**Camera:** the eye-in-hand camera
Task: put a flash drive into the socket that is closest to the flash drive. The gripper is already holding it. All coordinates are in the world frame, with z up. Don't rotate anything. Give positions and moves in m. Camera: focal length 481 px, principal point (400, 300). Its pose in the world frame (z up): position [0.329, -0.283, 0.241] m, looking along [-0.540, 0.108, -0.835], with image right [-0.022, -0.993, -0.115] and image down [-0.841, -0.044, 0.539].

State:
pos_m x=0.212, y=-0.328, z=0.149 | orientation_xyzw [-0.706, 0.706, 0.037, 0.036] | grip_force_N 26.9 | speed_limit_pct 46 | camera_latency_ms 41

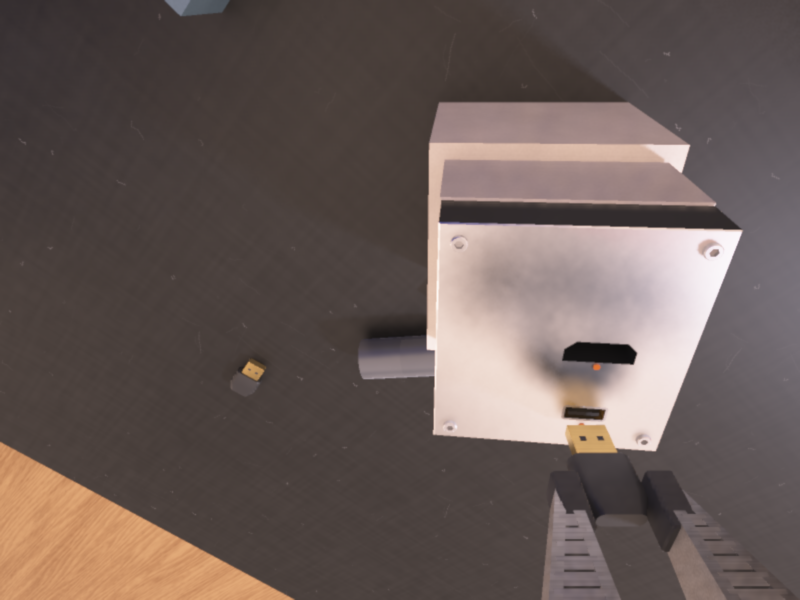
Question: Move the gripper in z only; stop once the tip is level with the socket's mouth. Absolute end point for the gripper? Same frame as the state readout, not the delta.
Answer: x=0.212, y=-0.328, z=0.146
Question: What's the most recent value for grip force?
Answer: 26.9 N
